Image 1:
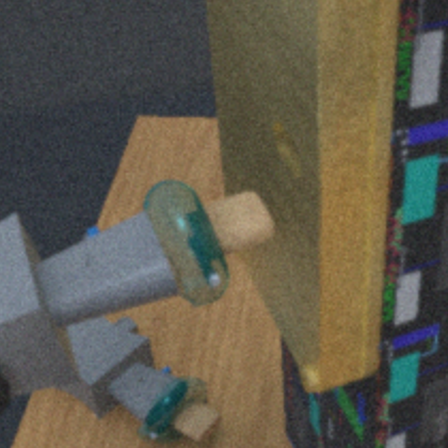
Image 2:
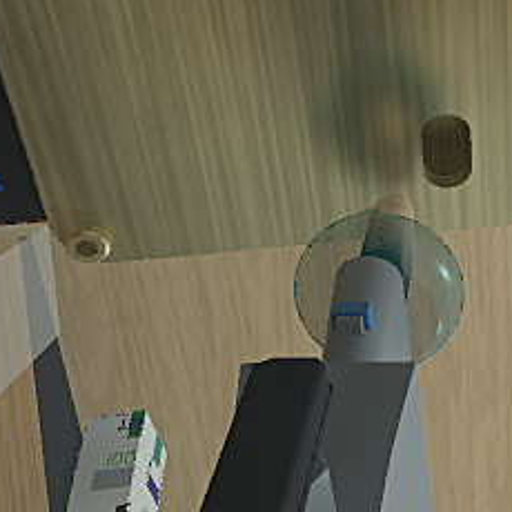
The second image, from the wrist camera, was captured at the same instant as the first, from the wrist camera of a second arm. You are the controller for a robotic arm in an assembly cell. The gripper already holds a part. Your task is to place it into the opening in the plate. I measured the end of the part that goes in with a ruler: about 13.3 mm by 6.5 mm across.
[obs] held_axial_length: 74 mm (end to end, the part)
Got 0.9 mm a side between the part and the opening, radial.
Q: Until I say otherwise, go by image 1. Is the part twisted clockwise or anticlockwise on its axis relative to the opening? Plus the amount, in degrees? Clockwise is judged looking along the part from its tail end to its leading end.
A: Anticlockwise, 1°
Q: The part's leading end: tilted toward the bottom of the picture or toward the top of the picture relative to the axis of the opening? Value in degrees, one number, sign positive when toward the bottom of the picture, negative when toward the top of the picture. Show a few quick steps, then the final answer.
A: Leading end at (264, 212)
30 mm back along its center line: (120, 267)
If it were straight, that would be at (114, 250)
The difference has a component of 19.3 px toward the bottom of the picture
At about 5.18 px/mm, that's 19.3 / 5.18 = 3.7 mm
Its tail end leans asin(3.7 / 30) = 7° that way, so its leading end points toward the top of the picture
Answer: -7
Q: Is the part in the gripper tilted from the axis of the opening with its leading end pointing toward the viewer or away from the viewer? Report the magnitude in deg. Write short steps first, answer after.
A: If it were straight, the part would be seen about 76° from end-on
It's seen about 81° from end-on
Its tail end leans 81 - 76 = 5° away from the viewer, so its leading end points toward the viewer
Answer: Toward, 5°
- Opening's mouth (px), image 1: (286, 148)
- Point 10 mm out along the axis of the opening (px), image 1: (240, 159)
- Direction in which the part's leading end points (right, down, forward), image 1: [0.88, -0.37, 0.31]
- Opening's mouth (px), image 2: (447, 152)
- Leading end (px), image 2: (396, 221)
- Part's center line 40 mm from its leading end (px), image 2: (349, 422)
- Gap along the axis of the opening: 8.2 mm
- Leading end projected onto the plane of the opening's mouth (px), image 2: (396, 191)
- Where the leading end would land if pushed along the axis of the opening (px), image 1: (301, 202)
